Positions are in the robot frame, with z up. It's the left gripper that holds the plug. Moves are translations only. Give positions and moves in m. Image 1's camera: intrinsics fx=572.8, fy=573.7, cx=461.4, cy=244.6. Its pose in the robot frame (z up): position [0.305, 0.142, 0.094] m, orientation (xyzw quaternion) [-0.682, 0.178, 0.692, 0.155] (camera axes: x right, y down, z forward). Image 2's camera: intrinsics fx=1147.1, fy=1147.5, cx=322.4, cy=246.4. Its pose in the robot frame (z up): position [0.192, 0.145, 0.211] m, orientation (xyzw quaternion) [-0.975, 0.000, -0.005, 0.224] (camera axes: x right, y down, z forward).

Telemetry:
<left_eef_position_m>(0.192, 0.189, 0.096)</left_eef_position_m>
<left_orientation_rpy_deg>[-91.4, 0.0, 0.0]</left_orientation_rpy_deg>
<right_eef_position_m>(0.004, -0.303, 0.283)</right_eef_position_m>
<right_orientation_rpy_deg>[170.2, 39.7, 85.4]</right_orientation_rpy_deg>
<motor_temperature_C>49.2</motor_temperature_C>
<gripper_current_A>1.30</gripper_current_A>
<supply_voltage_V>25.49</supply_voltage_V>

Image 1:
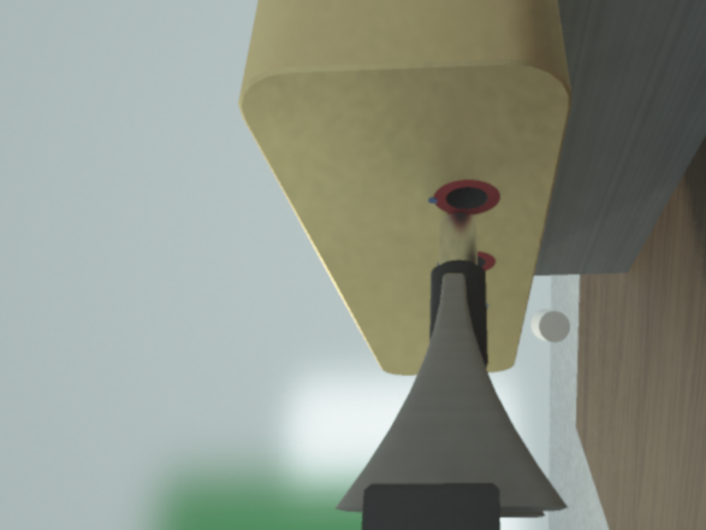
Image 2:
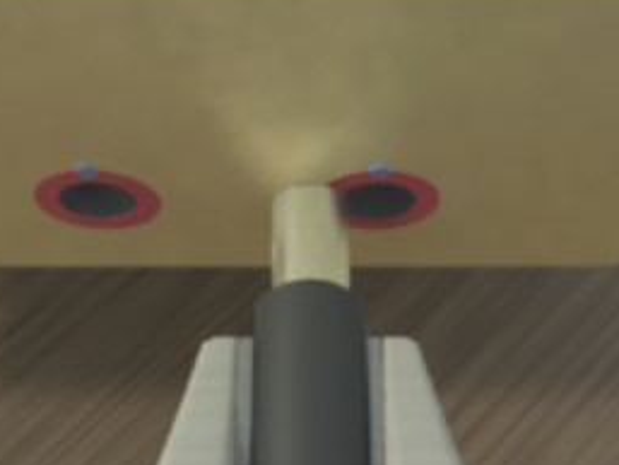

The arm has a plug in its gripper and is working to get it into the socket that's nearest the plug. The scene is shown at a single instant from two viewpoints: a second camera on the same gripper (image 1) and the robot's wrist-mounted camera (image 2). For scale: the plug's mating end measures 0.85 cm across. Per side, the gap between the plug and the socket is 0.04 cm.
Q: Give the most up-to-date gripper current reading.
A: 1.30 A
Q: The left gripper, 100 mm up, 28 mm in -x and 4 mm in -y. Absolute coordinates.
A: (0.164, 0.185, 0.196)
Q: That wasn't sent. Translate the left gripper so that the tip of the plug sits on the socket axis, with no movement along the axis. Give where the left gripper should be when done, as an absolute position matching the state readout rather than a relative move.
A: (0.200, 0.189, 0.094)
